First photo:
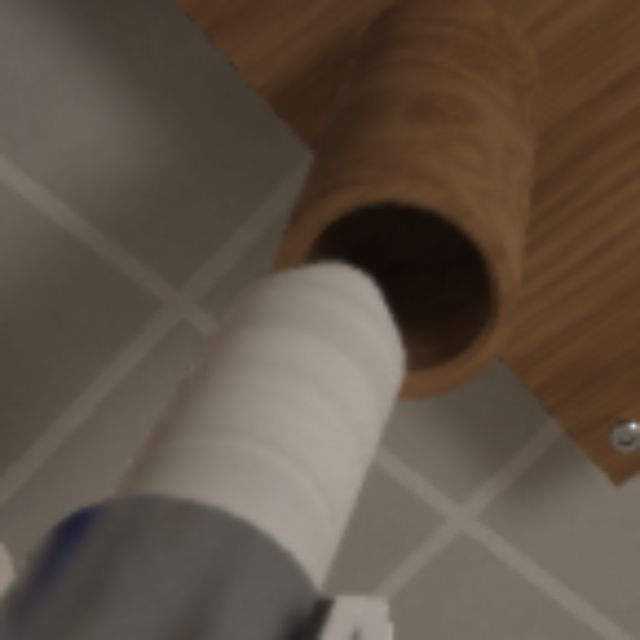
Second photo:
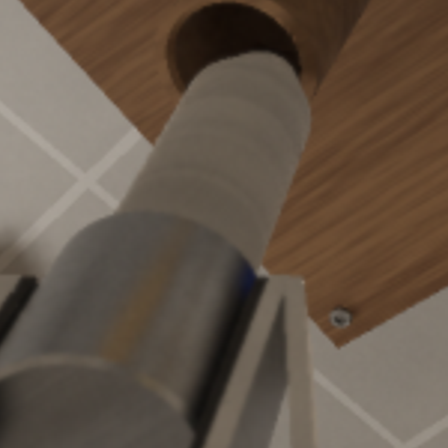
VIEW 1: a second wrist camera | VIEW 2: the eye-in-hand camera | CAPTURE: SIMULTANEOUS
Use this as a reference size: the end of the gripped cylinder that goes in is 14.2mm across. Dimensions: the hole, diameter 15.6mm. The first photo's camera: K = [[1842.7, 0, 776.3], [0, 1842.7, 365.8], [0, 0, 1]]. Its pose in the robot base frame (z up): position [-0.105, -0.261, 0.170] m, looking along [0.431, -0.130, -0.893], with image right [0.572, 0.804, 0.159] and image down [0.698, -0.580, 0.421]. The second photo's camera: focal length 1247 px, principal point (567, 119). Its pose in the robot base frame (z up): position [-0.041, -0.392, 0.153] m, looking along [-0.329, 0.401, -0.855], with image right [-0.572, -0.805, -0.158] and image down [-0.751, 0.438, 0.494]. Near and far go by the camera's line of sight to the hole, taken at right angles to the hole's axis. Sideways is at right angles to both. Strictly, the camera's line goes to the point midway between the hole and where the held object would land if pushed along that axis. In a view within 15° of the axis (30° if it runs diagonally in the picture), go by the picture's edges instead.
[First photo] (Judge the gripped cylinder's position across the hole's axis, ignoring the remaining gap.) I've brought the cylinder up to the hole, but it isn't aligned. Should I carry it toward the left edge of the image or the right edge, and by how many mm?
The right edge, 4.3 mm
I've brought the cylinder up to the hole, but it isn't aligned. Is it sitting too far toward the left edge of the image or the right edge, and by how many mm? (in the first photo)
The left edge, 4.3 mm
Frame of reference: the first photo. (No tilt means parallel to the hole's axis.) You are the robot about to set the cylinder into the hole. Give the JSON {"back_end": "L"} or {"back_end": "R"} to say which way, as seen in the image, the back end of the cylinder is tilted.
{"back_end": "L"}
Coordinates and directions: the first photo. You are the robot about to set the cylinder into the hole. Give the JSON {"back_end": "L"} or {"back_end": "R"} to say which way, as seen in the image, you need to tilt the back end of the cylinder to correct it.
{"back_end": "R"}
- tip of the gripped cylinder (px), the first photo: (335, 307)
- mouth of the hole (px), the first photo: (395, 294)
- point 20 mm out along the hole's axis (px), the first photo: (365, 418)
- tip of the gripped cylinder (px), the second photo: (264, 81)
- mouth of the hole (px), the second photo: (235, 64)
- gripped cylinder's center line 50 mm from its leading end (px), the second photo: (137, 345)
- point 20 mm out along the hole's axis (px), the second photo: (177, 140)
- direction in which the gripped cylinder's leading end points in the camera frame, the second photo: [-0.01, -0.46, 0.89]
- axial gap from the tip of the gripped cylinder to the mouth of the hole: 0.0032 m
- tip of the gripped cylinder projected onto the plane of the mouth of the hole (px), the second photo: (271, 70)
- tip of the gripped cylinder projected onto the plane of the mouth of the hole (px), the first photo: (340, 289)
